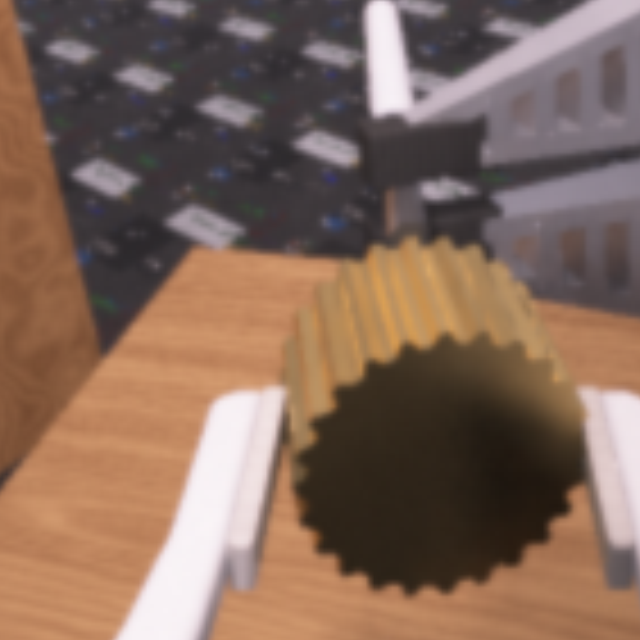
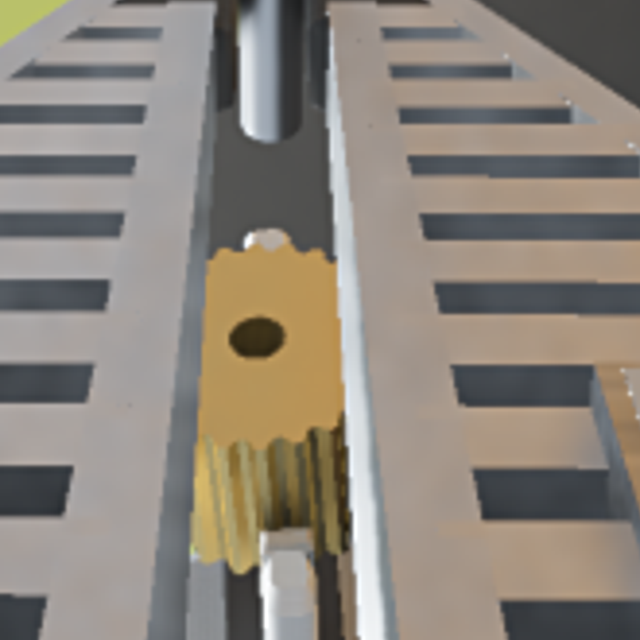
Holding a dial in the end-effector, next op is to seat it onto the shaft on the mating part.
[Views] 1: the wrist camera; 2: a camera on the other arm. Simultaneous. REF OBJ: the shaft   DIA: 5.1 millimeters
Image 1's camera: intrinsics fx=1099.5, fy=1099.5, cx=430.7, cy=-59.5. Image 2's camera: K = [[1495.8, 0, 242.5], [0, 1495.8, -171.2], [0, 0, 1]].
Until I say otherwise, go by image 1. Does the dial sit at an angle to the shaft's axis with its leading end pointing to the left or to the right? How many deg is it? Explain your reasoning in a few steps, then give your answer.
Leading end at (411, 356)
10 mm back along its center line: (432, 423)
If it were straight, that would be at (418, 417)
The difference has a component of 13.4 px to the right
At about 11.28 px/mm, that's 13.4 / 11.28 = 1.2 mm
Its rear end leans asin(1.2 / 10) = 7° that way, so its leading end points to the left
Answer: Left, 7°

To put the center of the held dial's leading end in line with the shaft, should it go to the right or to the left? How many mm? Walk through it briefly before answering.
Leading end at (411, 356), shaft at (409, 240)
Gap along the axis ≈ 28.8 mm
Pushed straight on, it lands at (398, 231)
Its miss has a component of 9.3 px to the left
Scale that way ≈ 8.11 px/mm
Offset = 9.3 / 8.11 = 1.1 mm
Answer: Right, 1.1 mm

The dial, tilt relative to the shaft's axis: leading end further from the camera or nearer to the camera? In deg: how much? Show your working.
If it were straight, the dial would be seen about 31° from end-on
It's seen about 36° from end-on
Its rear end leans 36 - 31 = 5° further from the camera, so its leading end points nearer to the camera
Answer: Nearer, 5°

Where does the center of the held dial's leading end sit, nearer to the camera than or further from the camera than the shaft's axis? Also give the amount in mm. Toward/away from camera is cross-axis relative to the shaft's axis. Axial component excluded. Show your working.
Image 1: leading end at (411, 356), shaft at (409, 240)
Image 2: leading end at (257, 337), shaft at (271, 119)
Let g be the gap along the axis, d the offset away from image 1's camera, and s the offset to the right in image 1
s ≈ -1.1 mm
In image 1 it looks 10.9 mm out along the axis: 0.42 g + 0.91 d + 0.01 s = 10.9
In image 2 it looks 19.9 mm out along the axis: 0.72 g + 0.04 d + 0.69 s = 19.9
Solving: g = 28.8 mm, d = -1.3 mm
Answer: Nearer, 1.3 mm

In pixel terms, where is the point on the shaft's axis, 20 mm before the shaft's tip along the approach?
(419, 323)

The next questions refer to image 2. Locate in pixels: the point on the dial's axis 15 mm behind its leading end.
(270, 453)

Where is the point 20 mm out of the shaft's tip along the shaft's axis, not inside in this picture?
(272, 284)

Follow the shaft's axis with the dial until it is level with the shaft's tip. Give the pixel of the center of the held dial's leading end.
(255, 109)

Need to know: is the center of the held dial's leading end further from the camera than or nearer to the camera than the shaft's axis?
Further

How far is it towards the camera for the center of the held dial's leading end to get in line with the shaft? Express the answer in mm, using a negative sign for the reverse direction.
+1.2
